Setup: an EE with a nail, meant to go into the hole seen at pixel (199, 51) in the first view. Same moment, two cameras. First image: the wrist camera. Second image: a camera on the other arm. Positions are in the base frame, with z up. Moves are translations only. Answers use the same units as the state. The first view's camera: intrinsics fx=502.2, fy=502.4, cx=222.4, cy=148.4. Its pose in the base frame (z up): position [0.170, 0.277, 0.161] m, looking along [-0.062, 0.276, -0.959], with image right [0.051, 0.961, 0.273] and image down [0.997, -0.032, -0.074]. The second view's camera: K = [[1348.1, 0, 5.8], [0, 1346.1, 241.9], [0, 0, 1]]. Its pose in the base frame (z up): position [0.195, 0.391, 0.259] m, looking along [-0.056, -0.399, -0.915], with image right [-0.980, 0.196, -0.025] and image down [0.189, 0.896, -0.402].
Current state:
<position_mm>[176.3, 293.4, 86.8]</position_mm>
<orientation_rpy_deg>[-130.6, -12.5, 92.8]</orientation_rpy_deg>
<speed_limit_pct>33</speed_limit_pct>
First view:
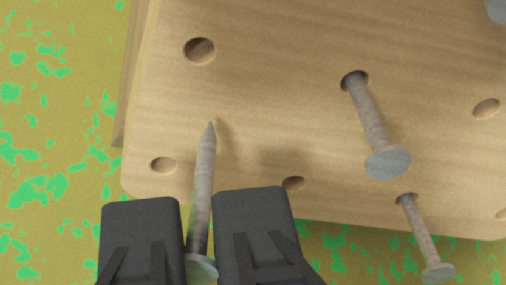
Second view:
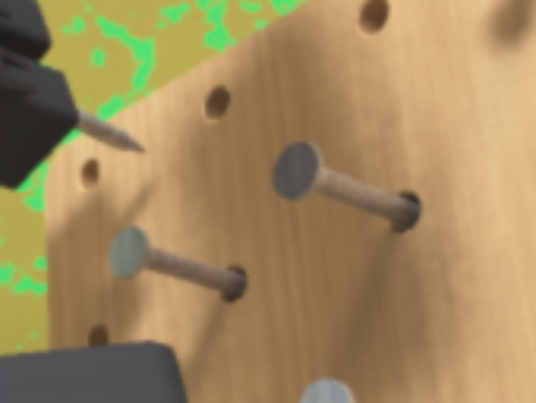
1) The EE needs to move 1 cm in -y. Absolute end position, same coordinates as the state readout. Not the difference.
[176.3, 283.4, 86.8]
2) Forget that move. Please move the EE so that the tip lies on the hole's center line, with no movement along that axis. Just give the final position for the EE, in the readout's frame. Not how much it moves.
[168.4, 289.9, 95.6]
